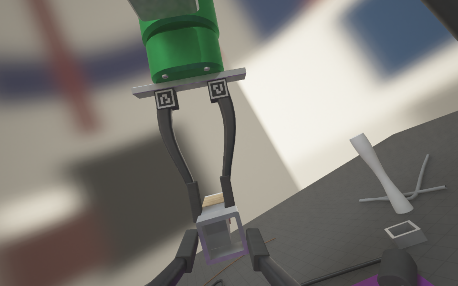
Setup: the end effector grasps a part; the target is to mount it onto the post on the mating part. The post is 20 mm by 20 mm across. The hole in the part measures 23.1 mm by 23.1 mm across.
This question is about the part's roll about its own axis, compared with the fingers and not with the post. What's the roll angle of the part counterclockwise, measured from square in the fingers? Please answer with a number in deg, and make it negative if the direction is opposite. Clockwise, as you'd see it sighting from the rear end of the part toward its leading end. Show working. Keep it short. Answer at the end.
Across its leading end, its midline runs from (202, 235) to (242, 224)
Square in the fingers, that would run from (202, 230) to (242, 229)
So it's rolled about 15° counterclockwise
Answer: 15
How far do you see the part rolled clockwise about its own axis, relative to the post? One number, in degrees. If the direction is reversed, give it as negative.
-1
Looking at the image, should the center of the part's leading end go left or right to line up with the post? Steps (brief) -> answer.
Leading end at (222, 230), post at (214, 234)
Gap along the axis ≈ 1.7 mm
Pushed straight on, it lands at (222, 229)
Its miss has a component of 7.3 px right
Scale that way ≈ 1.37 px/mm
Offset = 7.3 / 1.37 = 5.3 mm
Answer: Left
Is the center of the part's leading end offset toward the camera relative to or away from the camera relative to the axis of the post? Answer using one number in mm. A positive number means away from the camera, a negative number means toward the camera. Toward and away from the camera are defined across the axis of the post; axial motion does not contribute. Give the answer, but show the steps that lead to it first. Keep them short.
Leading end at (222, 230), post at (214, 234)
Gap along the axis ≈ 1.7 mm
Pushed straight on, it lands at (222, 229)
Its miss has a component of 5.4 px toward the camera
Scale that way ≈ 1.37 px/mm
Offset = 5.4 / 1.37 = 3.9 mm
Answer: -3.9
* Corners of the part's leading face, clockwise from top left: (197, 216), (236, 204), (247, 243), (208, 255)
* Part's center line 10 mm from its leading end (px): (222, 236)
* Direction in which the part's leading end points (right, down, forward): [-0.04, 0.00, 1.00]
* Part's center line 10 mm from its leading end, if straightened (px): (222, 236)
